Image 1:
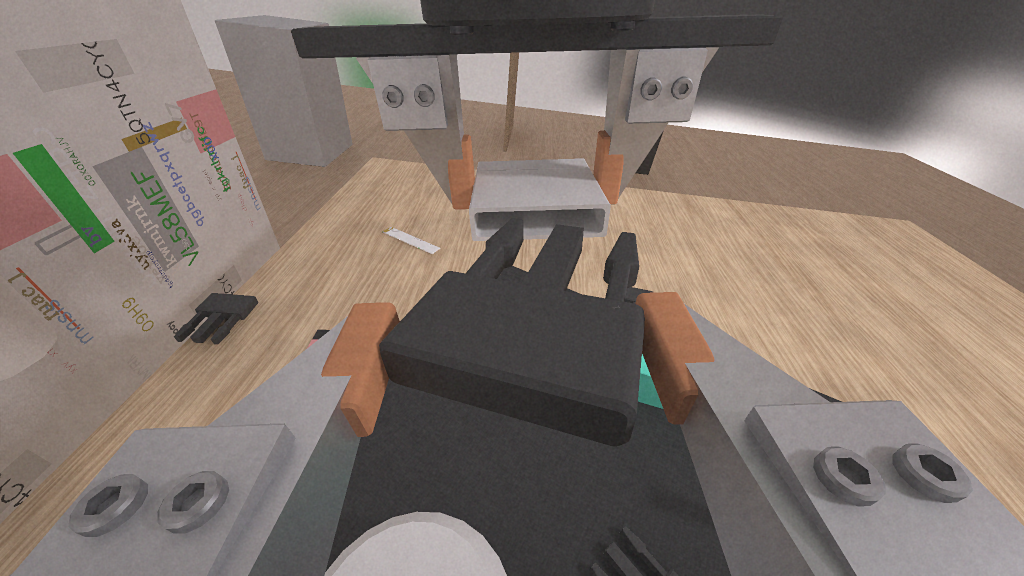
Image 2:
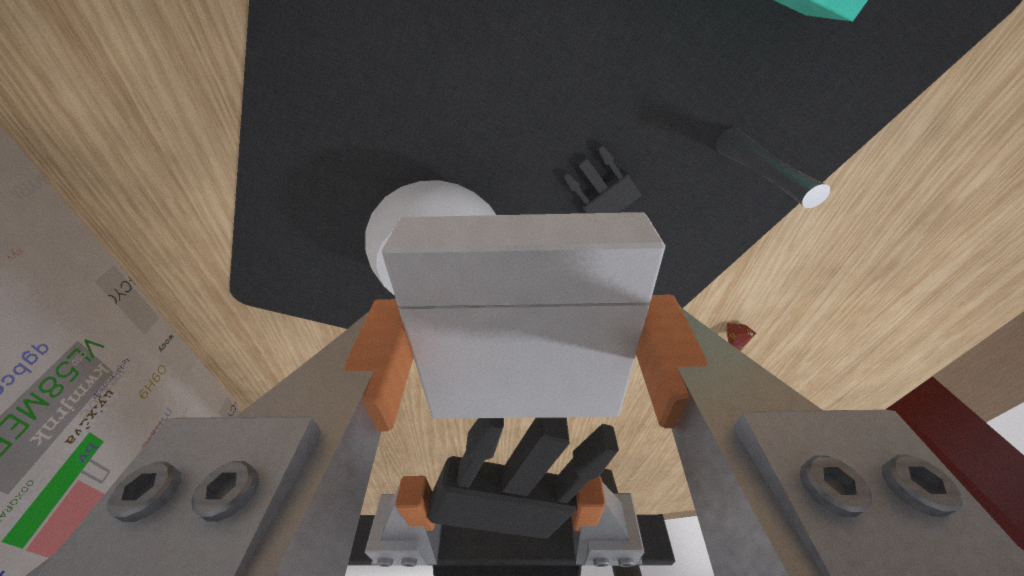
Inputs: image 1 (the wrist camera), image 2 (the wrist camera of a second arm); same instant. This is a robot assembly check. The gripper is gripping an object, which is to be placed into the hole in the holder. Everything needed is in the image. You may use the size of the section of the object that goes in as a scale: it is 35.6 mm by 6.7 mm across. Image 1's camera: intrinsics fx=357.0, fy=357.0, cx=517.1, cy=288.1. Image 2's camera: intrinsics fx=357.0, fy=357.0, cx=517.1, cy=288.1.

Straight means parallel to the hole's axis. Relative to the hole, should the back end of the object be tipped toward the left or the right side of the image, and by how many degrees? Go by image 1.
Toward the right side, 20 degrees
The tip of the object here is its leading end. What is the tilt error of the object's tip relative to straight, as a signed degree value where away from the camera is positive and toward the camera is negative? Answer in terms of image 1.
+6°
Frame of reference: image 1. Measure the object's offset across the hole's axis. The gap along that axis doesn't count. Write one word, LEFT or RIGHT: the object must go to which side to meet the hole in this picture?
LEFT
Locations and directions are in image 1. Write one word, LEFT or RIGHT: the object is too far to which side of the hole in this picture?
RIGHT
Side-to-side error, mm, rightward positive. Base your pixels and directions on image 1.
6.9 mm
